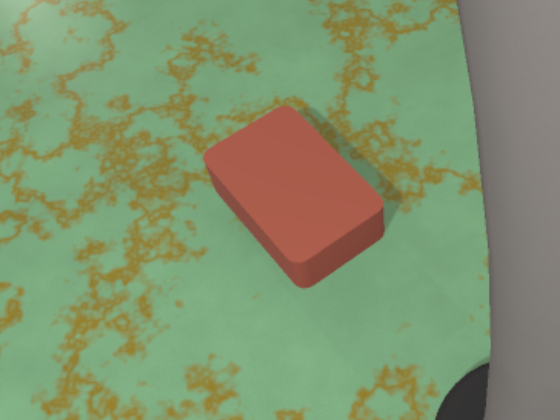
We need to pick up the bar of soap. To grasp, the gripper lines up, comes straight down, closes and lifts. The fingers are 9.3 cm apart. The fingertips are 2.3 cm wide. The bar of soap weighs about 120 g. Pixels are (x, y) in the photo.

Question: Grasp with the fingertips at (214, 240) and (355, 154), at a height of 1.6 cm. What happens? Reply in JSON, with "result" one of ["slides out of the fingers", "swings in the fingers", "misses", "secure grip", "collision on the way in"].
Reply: {"result": "secure grip"}
